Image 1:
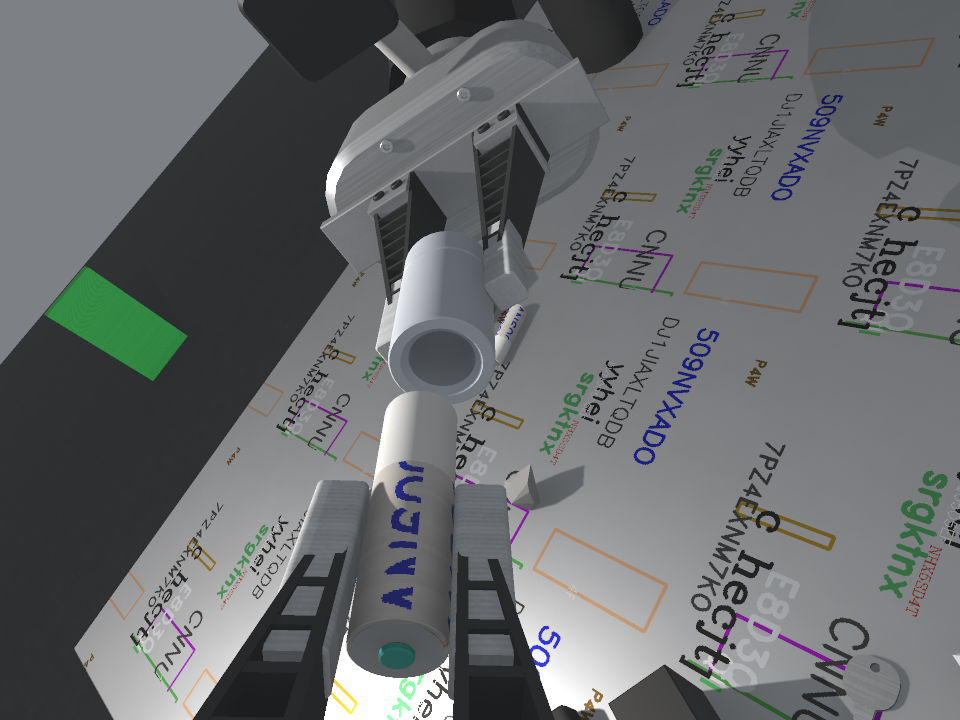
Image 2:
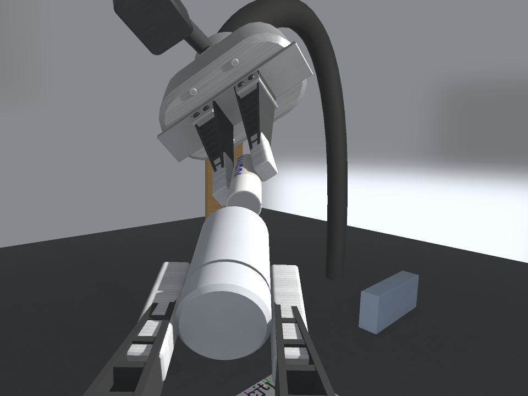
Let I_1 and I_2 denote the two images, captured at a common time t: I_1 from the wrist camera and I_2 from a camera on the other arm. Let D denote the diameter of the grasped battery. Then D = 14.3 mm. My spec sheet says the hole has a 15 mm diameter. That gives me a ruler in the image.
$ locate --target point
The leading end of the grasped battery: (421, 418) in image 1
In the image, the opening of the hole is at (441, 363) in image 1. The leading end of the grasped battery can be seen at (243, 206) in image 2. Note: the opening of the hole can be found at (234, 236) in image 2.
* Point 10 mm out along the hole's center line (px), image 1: (439, 391)
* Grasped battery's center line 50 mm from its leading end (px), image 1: (397, 651)
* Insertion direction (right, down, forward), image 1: [-0.01, -0.57, 0.82]
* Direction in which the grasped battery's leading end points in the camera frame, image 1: [-0.01, -0.57, 0.82]
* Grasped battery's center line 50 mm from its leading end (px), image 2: (247, 166)
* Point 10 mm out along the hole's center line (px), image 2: (236, 223)
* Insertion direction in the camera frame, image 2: [0.01, 0.39, -0.92]
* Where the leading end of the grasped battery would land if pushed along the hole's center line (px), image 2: (241, 230)
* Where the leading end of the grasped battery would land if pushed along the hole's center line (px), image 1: (427, 360)

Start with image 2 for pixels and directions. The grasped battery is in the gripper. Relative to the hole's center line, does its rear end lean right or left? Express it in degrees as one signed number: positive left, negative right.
0

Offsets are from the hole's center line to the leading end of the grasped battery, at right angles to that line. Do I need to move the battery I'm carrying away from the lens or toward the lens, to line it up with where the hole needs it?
I need to move it away from the lens.
